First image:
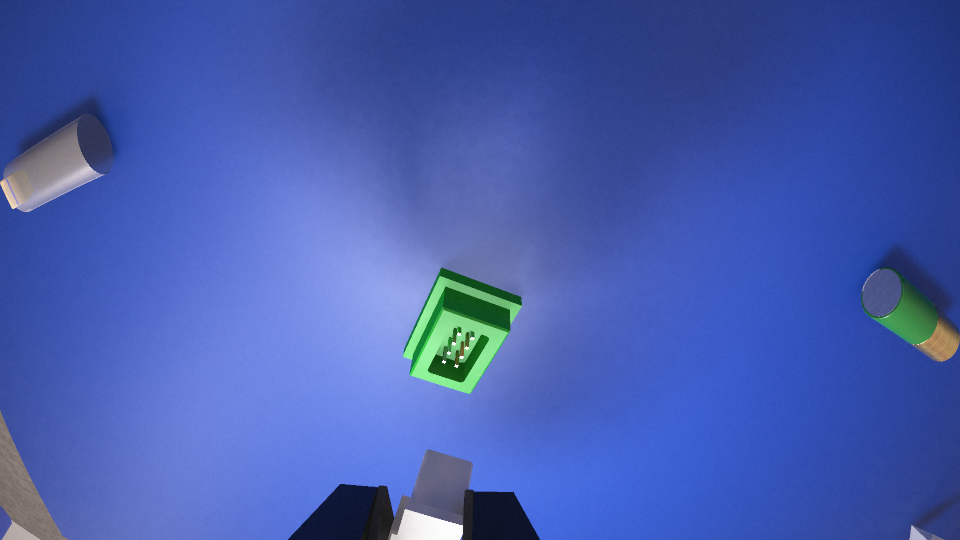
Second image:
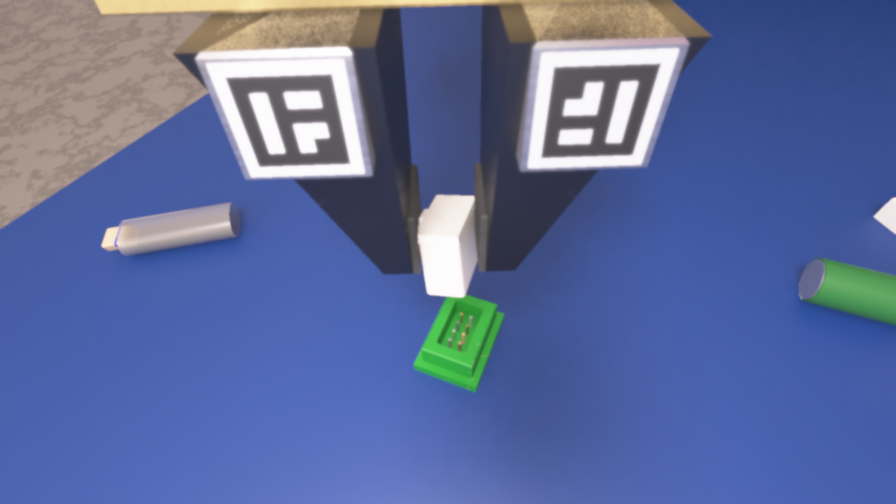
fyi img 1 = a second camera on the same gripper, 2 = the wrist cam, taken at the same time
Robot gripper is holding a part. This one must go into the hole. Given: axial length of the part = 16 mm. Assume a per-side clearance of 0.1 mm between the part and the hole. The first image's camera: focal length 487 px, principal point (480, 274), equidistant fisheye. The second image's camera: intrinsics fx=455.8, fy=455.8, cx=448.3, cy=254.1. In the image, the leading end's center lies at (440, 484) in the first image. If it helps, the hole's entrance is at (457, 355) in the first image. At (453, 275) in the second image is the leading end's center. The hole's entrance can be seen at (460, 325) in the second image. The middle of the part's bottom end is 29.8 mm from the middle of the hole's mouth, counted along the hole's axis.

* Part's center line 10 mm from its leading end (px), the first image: (430, 523)
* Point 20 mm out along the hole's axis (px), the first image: (451, 428)
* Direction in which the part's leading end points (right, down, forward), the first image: [0.10, -0.30, 0.95]
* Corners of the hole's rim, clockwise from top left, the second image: (456, 299), (484, 309), (465, 353), (435, 343)
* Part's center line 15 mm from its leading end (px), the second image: (446, 218)
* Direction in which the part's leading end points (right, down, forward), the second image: [0.10, 0.82, 0.57]
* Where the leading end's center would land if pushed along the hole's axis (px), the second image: (455, 338)
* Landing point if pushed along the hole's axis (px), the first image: (450, 368)

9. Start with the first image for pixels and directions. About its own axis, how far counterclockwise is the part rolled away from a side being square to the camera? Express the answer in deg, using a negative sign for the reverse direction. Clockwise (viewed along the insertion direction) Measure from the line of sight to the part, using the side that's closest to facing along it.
-4

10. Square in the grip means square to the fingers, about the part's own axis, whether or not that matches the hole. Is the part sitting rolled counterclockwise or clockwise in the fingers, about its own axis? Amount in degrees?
Clockwise, 16°

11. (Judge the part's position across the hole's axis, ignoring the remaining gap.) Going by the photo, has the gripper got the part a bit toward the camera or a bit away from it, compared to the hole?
A bit away from the camera, 4.2 mm.

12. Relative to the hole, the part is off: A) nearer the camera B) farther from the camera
B

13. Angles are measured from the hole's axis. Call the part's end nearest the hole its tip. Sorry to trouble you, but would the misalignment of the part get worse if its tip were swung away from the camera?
Yes

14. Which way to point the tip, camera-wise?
Toward the camera.

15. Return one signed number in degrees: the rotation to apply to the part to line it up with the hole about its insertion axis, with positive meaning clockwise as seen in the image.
8

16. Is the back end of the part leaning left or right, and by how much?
Left, 6°

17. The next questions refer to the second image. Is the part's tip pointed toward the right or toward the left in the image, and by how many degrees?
Toward the right, 5°

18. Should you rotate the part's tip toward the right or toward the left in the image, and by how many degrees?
Toward the left, 5°

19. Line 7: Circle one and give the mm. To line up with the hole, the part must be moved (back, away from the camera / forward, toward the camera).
Back, away from the camera, 4.1 mm

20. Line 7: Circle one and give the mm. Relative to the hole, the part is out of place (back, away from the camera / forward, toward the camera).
Forward, toward the camera, 4.1 mm
